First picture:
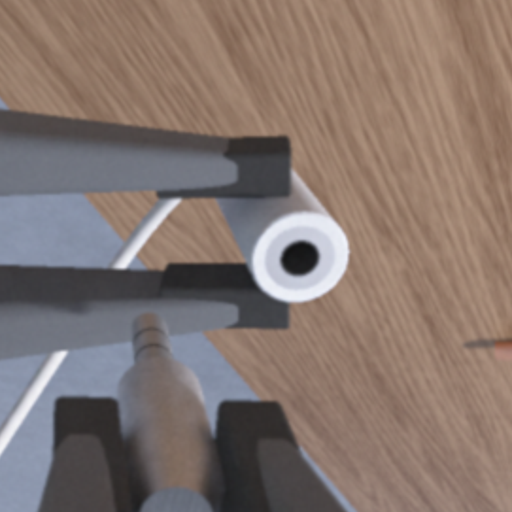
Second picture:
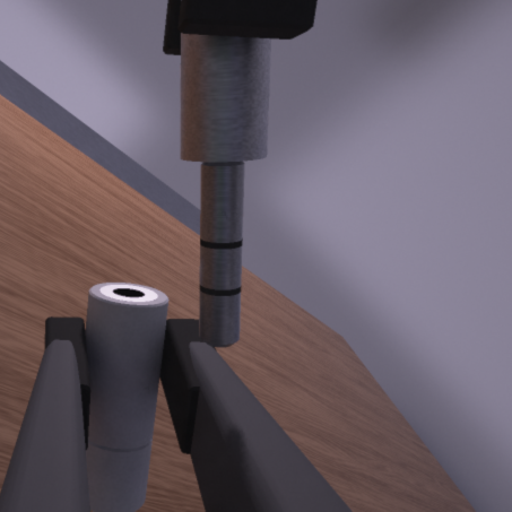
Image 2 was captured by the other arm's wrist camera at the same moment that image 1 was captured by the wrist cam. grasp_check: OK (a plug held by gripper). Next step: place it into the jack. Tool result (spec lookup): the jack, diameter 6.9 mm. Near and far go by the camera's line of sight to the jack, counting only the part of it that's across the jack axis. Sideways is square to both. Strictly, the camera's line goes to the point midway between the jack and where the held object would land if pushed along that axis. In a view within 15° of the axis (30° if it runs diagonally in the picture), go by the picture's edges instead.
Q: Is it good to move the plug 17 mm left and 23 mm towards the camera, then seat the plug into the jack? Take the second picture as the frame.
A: Not yet. That move goes the wrong way. Swing the plug's back end 6 degrees right and 4 degrees away from the camera, pivoting on its leading end. Shift the plug 17 mm left and 23 mm away from the camera. Then push it straight in.
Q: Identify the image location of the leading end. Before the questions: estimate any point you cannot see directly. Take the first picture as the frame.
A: (148, 327)
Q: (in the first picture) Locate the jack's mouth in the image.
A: (299, 258)
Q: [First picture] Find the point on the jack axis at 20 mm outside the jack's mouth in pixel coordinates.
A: (331, 308)
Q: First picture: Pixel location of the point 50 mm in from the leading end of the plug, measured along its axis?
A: (168, 462)
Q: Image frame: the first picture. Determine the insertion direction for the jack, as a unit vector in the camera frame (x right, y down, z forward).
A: [0.01, -0.38, 0.93]
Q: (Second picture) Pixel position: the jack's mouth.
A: (128, 292)
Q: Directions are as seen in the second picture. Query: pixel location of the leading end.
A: (219, 341)
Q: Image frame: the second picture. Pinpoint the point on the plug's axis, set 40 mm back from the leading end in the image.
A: (224, 88)
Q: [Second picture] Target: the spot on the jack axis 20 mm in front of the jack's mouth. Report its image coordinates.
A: (138, 198)
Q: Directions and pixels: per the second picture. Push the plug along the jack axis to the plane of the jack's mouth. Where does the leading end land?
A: (218, 344)
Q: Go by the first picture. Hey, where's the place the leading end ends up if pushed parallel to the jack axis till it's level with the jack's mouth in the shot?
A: (148, 326)
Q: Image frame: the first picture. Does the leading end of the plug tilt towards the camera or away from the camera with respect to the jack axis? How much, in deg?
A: away, 7 degrees
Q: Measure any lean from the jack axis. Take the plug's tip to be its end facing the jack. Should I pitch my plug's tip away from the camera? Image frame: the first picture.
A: No.
